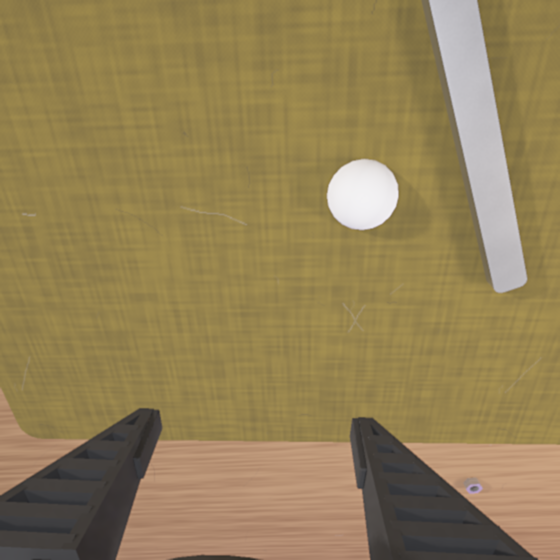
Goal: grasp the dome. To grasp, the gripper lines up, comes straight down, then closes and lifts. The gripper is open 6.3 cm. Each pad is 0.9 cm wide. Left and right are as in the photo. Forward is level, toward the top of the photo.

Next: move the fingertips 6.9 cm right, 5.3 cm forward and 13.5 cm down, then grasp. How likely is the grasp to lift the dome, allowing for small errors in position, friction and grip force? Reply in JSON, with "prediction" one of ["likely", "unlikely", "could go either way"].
{"prediction": "unlikely"}
